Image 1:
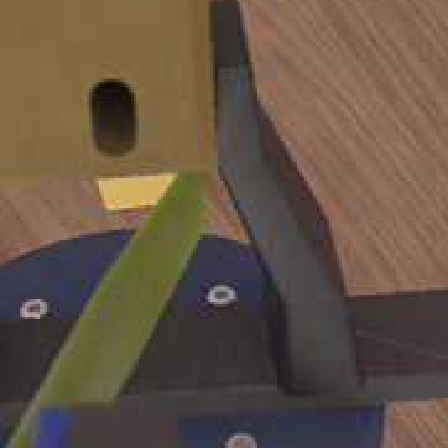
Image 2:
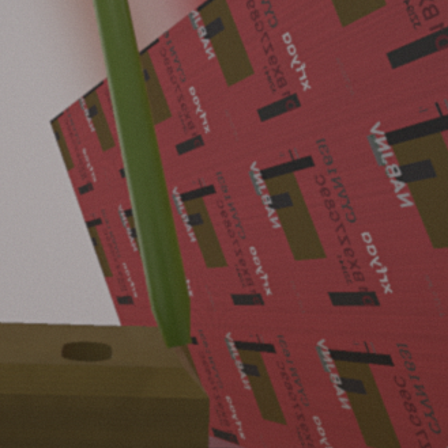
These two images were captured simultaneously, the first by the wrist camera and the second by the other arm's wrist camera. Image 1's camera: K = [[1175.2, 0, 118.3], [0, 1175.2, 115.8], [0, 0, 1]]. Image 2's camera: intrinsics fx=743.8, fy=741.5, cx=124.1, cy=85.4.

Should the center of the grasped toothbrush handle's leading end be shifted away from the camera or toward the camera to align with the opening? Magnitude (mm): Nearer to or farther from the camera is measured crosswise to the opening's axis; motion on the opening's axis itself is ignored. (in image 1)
9.9 mm toward
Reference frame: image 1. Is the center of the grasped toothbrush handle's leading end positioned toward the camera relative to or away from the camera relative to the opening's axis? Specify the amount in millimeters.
9.9 mm away
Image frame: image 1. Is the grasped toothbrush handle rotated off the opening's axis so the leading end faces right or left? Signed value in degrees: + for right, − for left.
12.2
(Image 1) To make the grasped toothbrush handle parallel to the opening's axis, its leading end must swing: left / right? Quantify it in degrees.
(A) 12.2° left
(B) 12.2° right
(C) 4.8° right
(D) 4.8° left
A
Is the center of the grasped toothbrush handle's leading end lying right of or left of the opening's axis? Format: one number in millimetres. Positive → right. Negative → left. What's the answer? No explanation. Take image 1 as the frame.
9.4
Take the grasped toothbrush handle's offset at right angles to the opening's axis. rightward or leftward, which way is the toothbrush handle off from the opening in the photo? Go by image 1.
rightward
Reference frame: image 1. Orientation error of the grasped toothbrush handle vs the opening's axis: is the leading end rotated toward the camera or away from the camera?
away
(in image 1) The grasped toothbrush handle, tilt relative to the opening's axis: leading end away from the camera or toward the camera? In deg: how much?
11.4° away
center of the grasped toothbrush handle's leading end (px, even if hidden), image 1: (194, 195)
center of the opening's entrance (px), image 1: (113, 118)
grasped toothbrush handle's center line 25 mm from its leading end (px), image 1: (155, 260)
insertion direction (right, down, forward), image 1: [0.00, -0.39, 0.92]
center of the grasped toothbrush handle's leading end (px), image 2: (178, 345)
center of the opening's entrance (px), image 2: (86, 350)
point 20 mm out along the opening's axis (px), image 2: (94, 175)
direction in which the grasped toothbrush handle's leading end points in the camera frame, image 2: [0.18, 0.93, -0.32]
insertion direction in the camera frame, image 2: [-0.04, 0.99, -0.14]
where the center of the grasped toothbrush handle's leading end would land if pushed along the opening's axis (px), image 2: (177, 374)
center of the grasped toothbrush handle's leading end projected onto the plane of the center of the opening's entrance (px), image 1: (193, 185)
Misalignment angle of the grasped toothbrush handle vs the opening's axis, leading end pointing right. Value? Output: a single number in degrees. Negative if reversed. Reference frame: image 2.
12.8
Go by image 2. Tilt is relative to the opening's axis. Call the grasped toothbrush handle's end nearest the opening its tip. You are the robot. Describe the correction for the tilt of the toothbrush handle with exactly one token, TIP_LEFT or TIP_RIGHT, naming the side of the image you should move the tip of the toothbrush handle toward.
TIP_LEFT
